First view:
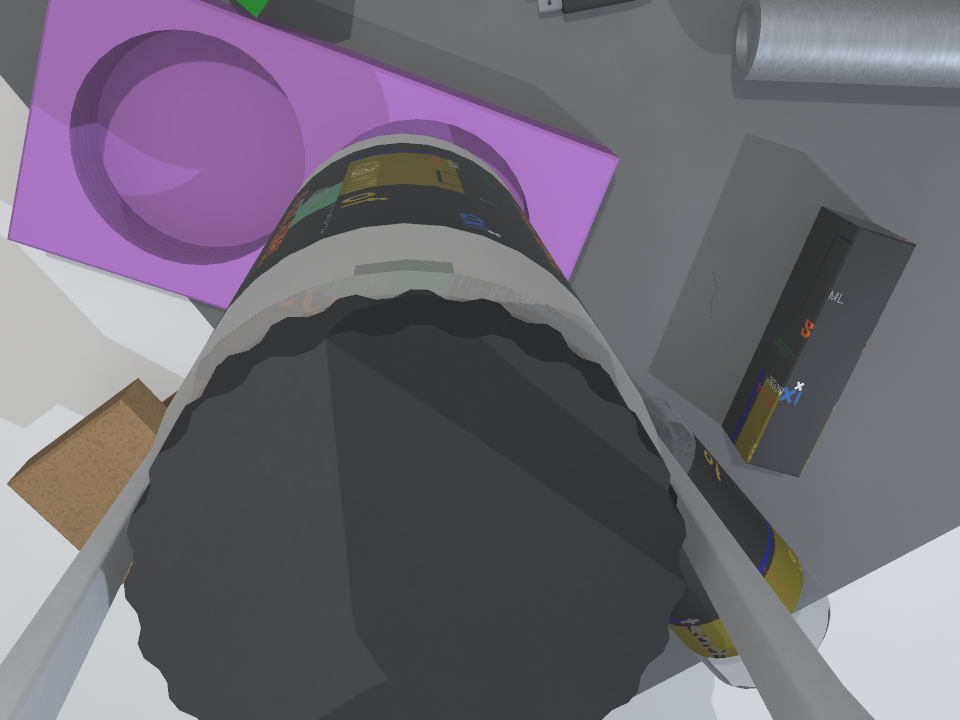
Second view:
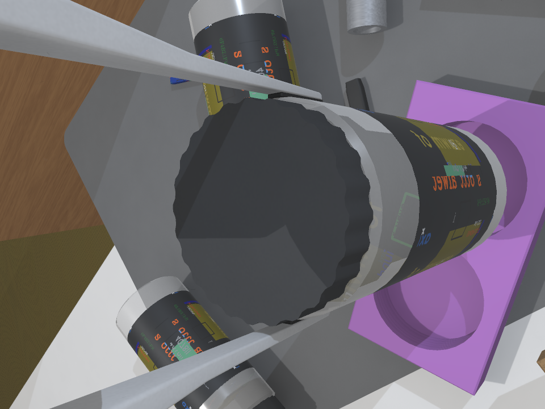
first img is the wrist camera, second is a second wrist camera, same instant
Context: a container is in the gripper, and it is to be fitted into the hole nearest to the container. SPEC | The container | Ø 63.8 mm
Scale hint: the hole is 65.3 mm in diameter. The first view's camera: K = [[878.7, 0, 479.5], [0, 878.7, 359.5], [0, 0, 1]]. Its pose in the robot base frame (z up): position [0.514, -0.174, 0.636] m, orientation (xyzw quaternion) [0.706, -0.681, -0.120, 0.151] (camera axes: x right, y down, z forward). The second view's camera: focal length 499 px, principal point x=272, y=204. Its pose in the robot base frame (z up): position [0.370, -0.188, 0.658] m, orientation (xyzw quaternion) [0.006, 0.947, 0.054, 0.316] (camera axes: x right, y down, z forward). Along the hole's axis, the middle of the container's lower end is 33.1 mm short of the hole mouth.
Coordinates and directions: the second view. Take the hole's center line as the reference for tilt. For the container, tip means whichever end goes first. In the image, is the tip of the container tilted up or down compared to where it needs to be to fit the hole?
down

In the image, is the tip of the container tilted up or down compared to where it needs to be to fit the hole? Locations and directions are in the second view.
down

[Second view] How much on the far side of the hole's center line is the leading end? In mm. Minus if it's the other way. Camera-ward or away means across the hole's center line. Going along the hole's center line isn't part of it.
+2

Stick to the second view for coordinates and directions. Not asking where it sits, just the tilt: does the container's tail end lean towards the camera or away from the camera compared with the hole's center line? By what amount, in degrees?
0°

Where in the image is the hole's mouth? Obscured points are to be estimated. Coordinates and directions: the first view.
x=419, y=233

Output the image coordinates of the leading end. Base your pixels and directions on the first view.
x=405, y=259

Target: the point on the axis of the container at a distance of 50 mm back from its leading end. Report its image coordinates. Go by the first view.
x=407, y=320

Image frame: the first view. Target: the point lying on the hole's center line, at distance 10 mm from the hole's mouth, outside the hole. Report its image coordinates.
x=418, y=241

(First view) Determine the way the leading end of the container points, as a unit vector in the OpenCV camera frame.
[-0.08, -0.36, 0.93]

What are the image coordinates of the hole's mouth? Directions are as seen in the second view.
x=460, y=181

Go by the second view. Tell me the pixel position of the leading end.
x=437, y=192

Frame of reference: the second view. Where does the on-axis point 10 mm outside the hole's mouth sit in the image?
x=454, y=183

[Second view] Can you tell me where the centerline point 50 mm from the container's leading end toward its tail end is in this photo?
x=394, y=196

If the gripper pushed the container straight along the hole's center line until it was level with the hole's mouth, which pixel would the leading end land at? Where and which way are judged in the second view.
x=458, y=186

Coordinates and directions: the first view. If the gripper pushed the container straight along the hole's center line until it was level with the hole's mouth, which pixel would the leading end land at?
x=410, y=228

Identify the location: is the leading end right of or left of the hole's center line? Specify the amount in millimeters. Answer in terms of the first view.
Left, 3 mm

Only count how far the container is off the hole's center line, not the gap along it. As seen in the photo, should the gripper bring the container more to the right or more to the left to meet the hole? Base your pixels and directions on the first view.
It should bring it more to the right.

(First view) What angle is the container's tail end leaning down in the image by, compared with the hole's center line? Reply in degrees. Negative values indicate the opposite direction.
-1
